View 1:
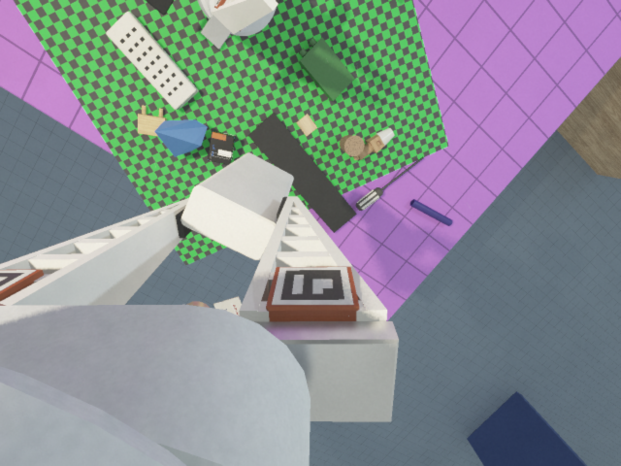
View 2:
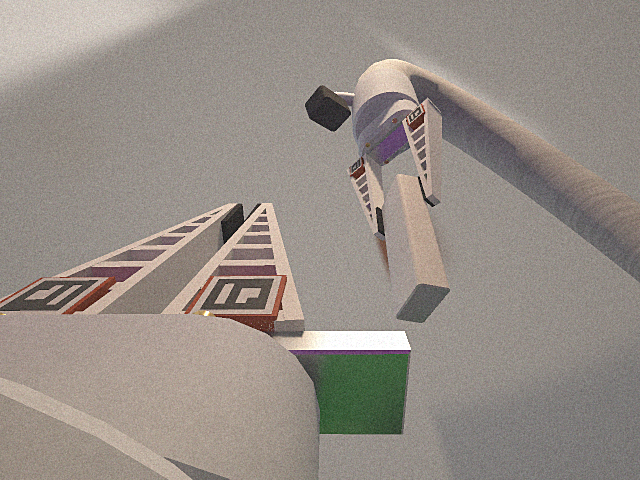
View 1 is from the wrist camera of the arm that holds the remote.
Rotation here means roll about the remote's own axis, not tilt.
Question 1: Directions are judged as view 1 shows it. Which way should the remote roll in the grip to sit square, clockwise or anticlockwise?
anticlockwise

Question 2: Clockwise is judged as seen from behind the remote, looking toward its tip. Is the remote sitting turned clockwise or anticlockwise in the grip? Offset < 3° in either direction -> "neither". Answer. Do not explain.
clockwise

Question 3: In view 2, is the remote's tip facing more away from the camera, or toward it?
toward

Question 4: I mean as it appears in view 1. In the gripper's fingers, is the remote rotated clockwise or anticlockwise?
clockwise

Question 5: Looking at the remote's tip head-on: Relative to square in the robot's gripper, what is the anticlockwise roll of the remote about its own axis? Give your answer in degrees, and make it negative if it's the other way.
29
